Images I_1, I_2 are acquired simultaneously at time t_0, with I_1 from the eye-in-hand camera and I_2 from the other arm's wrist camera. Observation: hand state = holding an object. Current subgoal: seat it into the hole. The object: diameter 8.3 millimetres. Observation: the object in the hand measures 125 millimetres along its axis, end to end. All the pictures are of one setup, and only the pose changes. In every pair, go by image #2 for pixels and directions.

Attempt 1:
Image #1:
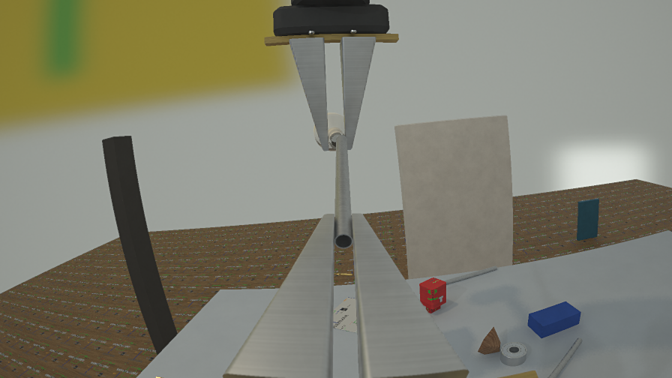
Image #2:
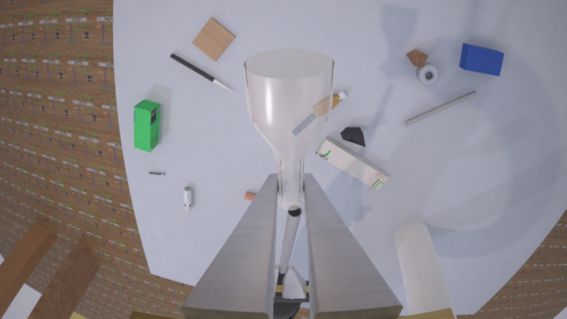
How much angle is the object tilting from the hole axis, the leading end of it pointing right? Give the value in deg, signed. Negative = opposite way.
5
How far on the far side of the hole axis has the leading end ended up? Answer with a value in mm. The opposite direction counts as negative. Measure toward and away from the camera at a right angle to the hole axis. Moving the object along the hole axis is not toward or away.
-1.6
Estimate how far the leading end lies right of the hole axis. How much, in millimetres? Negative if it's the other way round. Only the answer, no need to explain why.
2.3
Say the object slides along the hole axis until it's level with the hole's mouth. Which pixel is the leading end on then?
[295, 203]

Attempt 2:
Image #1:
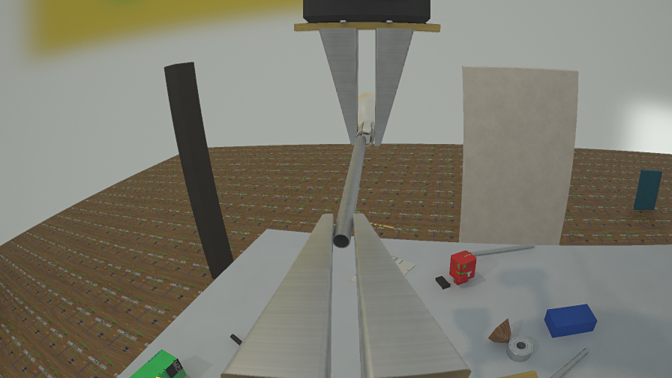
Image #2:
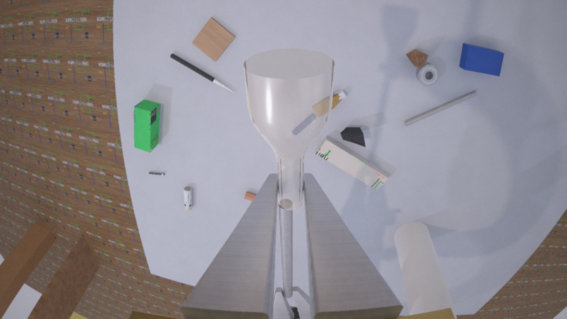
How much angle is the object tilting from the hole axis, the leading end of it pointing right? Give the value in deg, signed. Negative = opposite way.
0
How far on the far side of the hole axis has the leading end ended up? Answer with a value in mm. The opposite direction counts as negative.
0.4
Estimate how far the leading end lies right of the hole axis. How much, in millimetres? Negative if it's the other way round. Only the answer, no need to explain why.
-3.1
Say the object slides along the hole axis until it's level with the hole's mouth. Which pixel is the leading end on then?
[285, 200]

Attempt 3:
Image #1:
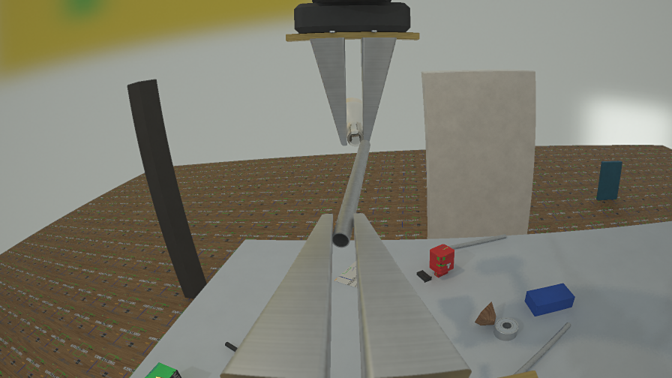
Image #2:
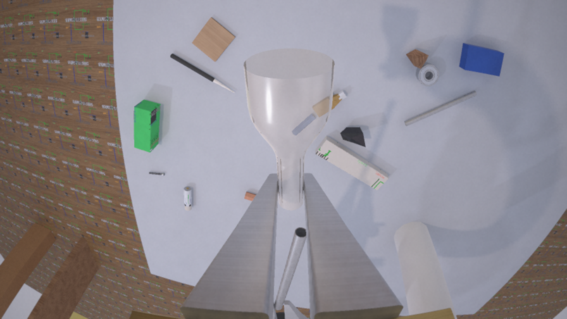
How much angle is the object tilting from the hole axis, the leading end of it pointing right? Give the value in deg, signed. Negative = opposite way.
9
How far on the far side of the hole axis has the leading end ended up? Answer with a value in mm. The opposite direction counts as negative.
-3.4
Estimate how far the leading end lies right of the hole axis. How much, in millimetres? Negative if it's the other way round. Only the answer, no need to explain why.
6.3
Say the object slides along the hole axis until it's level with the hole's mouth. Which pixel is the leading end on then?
[302, 205]

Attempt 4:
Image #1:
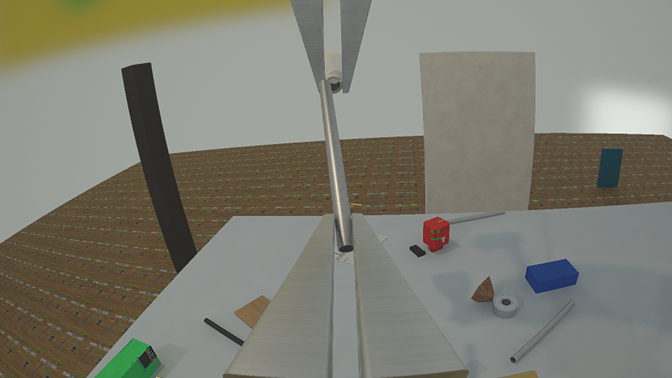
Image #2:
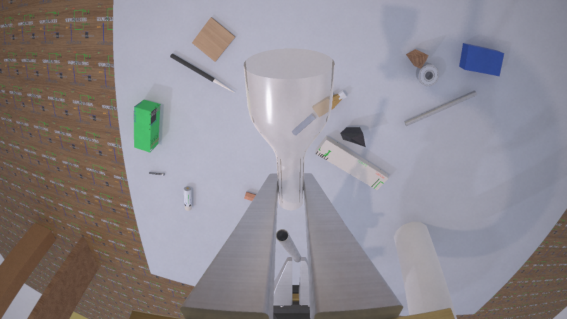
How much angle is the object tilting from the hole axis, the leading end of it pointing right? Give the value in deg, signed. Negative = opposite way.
-6
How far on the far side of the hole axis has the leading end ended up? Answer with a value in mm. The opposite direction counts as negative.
-5.7
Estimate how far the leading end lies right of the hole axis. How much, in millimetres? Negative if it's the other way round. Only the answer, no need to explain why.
-5.7
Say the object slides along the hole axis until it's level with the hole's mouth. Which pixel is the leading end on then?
[281, 208]

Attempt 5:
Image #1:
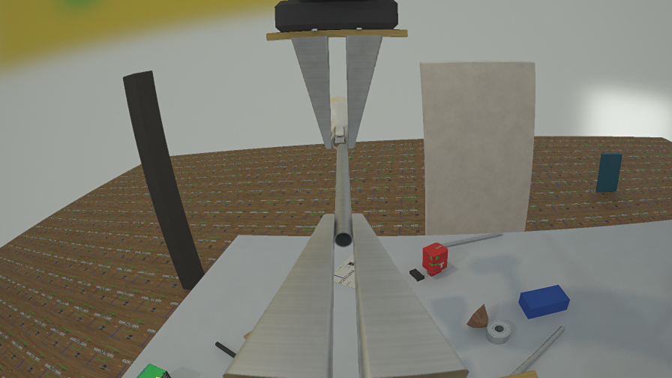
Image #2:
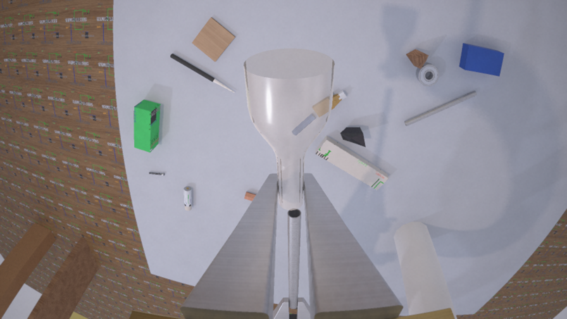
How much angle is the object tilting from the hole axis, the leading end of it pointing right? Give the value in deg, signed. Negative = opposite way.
0
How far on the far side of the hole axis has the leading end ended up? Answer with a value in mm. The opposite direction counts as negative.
0.9
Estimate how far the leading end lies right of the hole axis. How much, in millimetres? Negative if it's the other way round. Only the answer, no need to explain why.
2.0
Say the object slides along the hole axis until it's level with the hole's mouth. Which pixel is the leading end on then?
[294, 199]
